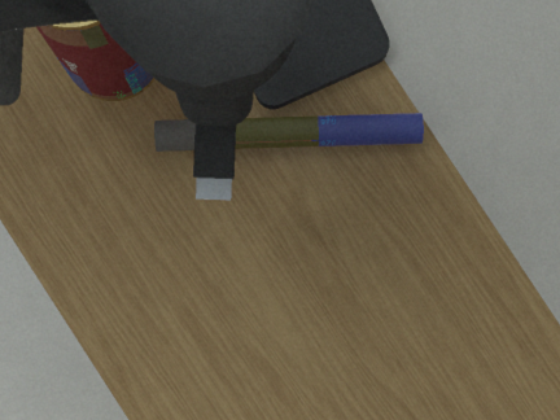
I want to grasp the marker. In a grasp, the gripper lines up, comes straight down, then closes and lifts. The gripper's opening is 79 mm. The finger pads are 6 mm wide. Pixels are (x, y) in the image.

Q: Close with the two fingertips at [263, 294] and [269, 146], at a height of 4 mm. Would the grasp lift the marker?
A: No.
